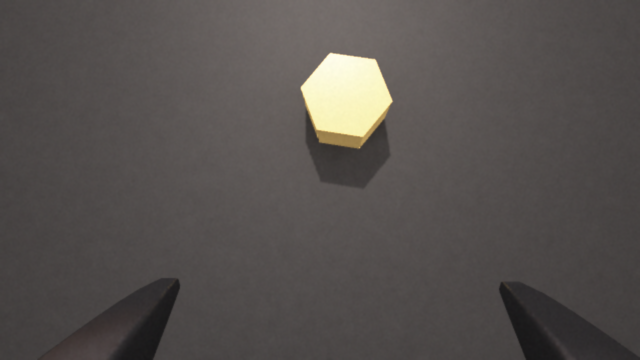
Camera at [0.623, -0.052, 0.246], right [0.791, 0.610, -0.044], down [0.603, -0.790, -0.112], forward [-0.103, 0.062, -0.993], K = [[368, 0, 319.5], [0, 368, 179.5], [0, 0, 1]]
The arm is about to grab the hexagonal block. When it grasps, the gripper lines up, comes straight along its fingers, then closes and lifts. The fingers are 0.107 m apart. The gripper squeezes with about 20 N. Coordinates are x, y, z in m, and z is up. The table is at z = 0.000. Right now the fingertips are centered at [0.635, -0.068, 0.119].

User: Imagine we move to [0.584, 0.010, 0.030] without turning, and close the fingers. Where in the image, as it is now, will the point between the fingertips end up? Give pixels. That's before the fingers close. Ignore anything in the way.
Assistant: [347, 101]

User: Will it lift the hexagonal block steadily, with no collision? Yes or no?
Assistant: Yes
